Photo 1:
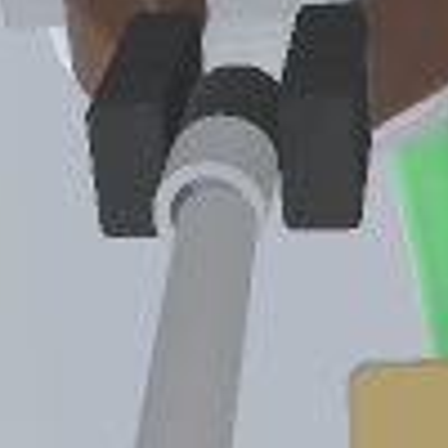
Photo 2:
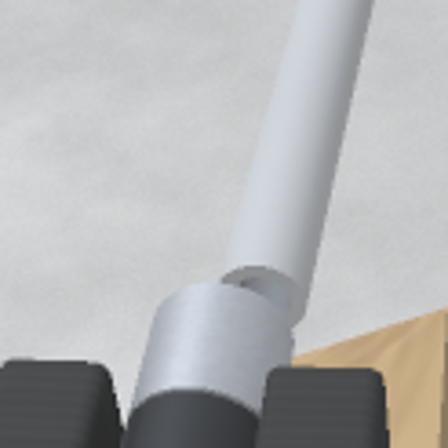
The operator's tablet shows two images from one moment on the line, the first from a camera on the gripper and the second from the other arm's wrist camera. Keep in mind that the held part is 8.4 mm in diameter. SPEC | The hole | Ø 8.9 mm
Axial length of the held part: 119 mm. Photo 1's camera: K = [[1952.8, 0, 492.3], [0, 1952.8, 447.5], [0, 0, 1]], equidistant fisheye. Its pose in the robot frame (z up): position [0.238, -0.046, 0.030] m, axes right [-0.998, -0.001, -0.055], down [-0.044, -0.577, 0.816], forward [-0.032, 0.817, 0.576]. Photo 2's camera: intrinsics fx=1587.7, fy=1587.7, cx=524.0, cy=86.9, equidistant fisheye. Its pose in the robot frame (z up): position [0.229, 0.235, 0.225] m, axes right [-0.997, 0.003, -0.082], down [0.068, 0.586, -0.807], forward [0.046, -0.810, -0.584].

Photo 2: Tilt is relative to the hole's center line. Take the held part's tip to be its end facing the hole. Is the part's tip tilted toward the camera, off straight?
No.
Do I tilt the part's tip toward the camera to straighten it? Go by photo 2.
Yes.
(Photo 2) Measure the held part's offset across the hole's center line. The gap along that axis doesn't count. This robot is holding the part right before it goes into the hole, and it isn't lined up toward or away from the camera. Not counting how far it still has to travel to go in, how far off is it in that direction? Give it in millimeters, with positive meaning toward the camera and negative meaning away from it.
-2.2 mm
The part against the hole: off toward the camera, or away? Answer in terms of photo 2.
away
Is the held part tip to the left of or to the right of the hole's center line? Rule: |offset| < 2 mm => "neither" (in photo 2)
Right
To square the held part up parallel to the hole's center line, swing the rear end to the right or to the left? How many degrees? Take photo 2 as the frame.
Left, 2°
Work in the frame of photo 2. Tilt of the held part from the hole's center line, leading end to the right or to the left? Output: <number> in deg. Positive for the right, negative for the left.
-2
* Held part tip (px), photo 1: [217, 223]
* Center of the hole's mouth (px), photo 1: [210, 214]
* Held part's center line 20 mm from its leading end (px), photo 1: [202, 322]
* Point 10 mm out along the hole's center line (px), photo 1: [198, 257]
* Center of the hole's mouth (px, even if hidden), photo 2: [222, 336]
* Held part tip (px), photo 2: [261, 300]
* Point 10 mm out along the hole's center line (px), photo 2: [238, 262]
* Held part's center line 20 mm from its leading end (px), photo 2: [294, 164]
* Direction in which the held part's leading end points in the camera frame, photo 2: [-0.04, 0.58, -0.81]
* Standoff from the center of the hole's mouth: 7.9 mm
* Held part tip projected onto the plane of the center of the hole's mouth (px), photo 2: [249, 360]
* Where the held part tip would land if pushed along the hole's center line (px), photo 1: [226, 190]
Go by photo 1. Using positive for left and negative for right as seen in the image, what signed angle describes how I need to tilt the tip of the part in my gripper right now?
-3°
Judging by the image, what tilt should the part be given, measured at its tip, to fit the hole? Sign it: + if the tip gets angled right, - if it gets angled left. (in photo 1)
3°
